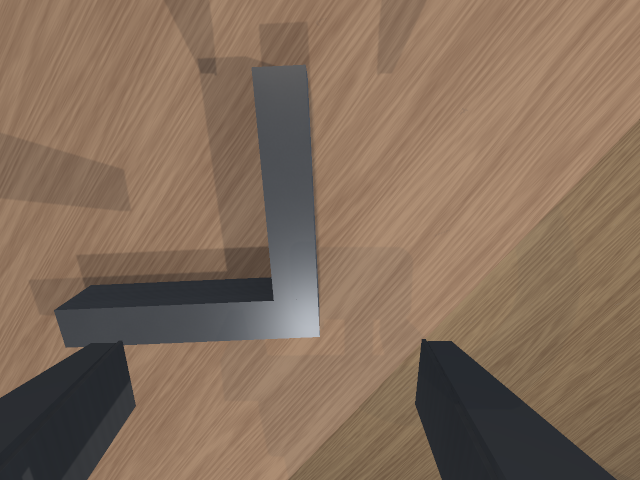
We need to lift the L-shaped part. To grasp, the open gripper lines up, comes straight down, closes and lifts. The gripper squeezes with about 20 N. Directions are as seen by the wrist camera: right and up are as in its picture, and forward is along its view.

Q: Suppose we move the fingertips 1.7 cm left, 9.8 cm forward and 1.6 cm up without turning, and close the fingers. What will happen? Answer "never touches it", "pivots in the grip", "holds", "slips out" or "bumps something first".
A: holds
